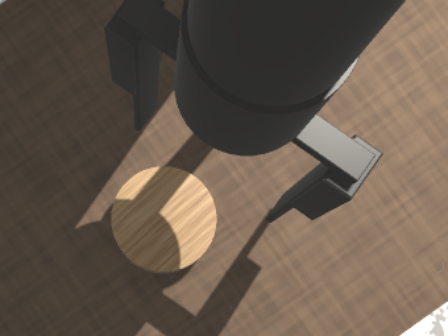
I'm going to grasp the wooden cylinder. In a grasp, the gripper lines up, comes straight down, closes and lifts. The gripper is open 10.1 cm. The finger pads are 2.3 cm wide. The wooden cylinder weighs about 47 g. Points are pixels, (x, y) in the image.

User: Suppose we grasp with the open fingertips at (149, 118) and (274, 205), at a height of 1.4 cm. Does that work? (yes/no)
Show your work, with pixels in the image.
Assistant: Way in: clear.
Between the pads: nothing. They close 0.5 cm to the side of it.
Answer: no
